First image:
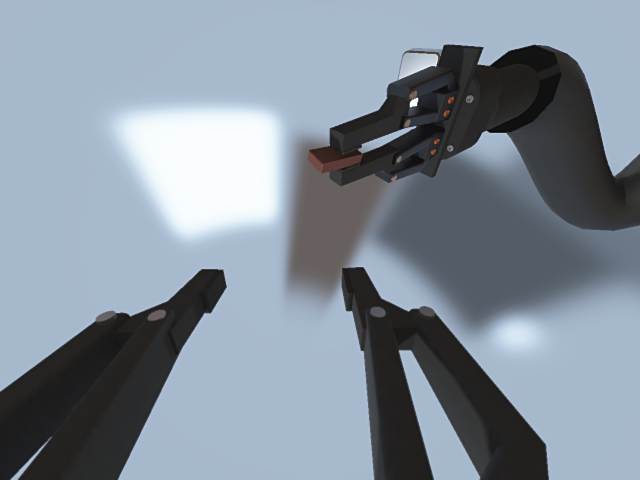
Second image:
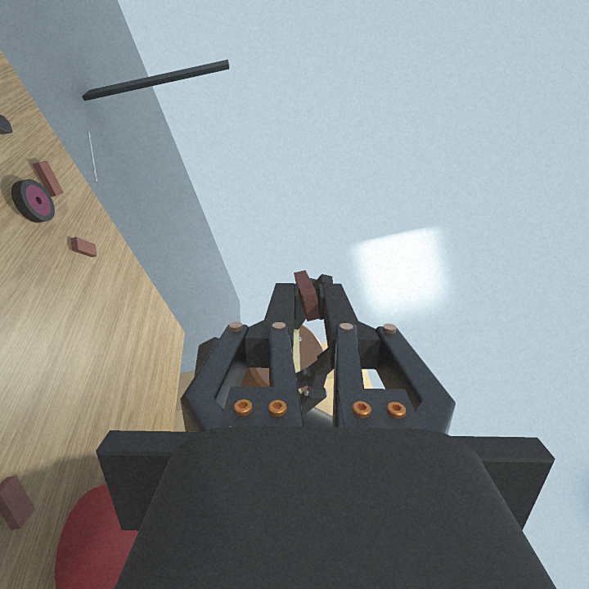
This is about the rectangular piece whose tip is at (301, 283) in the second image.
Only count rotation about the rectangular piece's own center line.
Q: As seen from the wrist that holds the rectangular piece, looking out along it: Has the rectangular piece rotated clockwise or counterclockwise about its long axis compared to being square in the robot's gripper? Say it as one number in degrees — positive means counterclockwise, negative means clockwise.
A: 11.8

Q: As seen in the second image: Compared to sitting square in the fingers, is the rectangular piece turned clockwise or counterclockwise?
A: Counterclockwise

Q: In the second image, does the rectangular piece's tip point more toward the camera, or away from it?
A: Away

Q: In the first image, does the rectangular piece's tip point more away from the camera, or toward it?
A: Toward

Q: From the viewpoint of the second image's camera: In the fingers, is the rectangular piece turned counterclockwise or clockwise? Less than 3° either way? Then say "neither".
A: Counterclockwise
